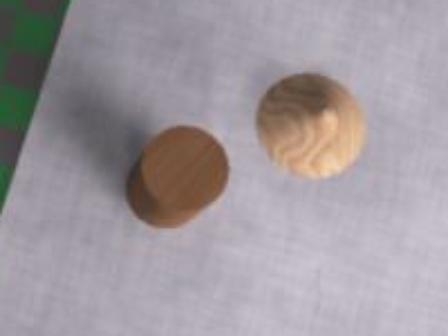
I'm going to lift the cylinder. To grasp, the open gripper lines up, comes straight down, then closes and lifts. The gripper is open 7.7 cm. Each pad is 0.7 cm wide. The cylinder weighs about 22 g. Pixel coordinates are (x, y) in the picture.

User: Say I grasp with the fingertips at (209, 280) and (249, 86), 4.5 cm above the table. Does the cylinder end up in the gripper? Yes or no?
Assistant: No
